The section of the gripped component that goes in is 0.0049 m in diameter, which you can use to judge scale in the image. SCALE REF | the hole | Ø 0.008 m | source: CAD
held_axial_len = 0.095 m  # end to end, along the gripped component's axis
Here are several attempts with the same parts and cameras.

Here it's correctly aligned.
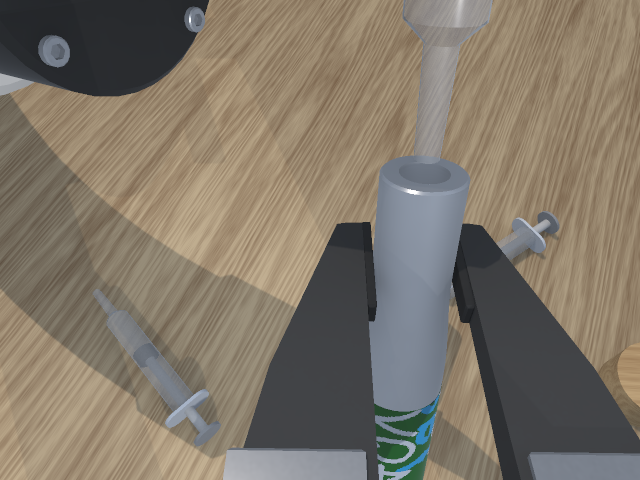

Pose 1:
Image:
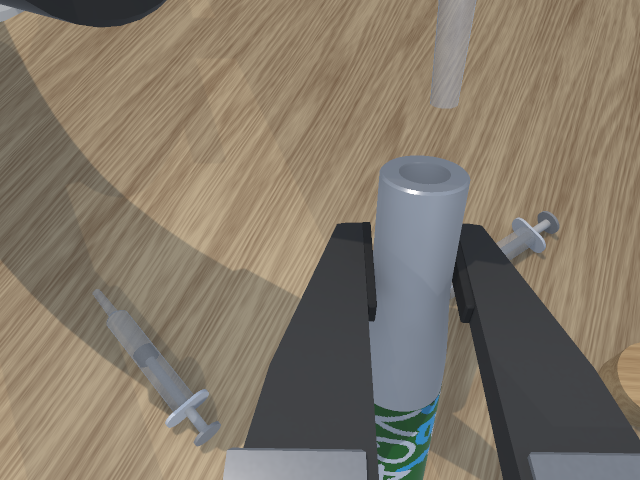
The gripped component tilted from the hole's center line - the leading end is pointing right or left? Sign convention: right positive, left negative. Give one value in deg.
1

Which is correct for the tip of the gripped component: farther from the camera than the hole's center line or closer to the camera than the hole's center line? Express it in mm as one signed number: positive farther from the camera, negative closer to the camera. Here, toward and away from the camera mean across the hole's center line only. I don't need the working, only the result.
0.7
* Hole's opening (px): x=424, y=172

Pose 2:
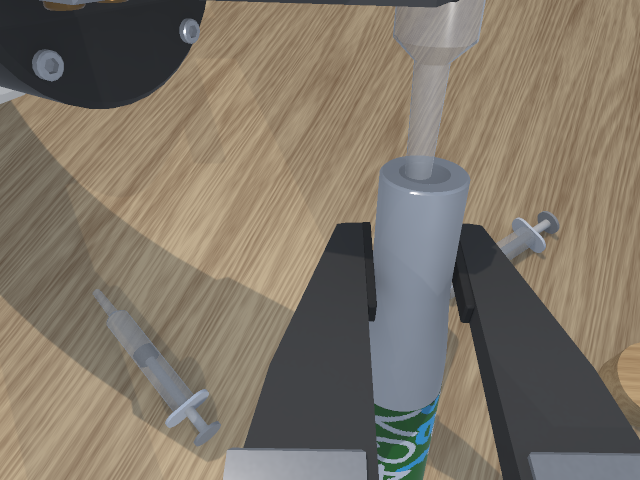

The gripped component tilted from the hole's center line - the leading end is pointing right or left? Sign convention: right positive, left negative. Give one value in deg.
0

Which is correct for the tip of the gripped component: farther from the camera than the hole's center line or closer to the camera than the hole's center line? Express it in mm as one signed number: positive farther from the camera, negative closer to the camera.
-1.2
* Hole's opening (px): x=424, y=172
